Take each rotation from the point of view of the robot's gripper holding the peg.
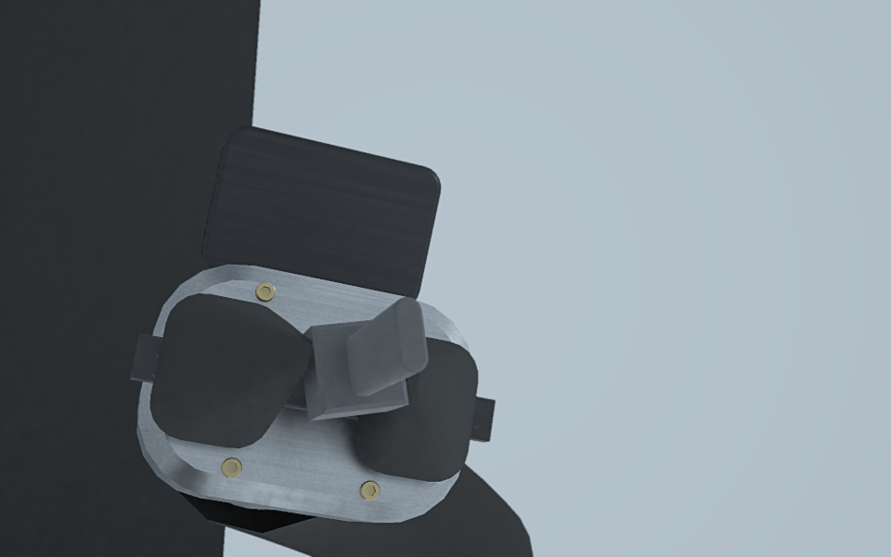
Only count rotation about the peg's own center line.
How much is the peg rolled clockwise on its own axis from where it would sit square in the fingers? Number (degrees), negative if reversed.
16.9
